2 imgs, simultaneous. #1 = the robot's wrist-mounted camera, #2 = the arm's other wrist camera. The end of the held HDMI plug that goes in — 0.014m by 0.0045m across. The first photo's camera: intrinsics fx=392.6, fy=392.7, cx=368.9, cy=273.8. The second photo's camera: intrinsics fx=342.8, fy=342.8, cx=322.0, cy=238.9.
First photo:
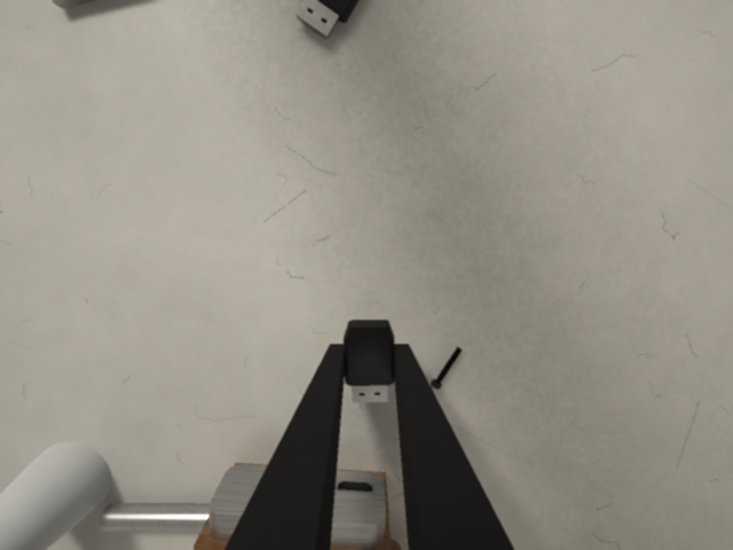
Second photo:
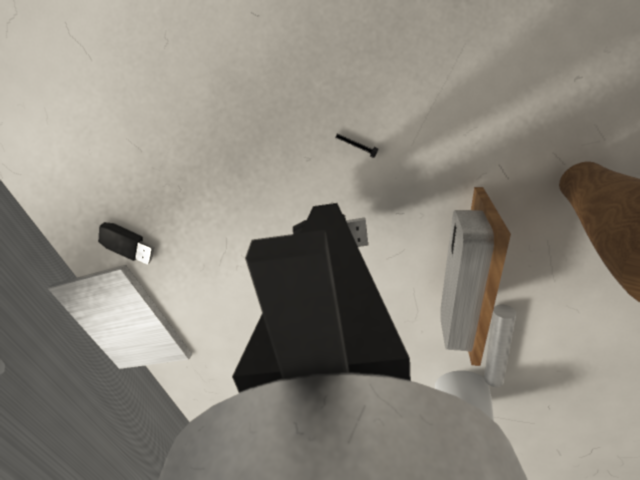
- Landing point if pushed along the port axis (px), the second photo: [454, 232]
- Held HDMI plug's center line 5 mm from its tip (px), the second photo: [356, 232]
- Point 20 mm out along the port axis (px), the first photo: [358, 443]
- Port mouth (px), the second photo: [453, 238]
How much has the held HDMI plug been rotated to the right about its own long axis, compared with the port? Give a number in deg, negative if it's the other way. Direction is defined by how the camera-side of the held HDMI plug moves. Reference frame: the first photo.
0
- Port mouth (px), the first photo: [355, 486]
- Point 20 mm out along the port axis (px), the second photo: [408, 237]
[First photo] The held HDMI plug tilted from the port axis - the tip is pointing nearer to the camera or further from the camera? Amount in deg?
Further, 11°
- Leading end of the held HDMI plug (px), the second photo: [366, 230]
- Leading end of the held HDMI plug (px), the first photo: [369, 399]
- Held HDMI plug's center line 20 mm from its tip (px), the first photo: [369, 356]
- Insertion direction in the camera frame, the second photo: [0.98, 0.02, -0.19]
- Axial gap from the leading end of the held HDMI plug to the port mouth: 39.7 mm
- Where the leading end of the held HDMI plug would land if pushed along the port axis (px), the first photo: [362, 486]
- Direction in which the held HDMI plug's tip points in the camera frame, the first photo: [0.01, 0.93, 0.37]
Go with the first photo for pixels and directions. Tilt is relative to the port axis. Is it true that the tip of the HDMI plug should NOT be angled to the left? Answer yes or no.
no
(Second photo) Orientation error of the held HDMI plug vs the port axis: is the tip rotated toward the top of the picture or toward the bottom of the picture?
Up
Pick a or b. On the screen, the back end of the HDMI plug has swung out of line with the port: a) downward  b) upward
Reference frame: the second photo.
a
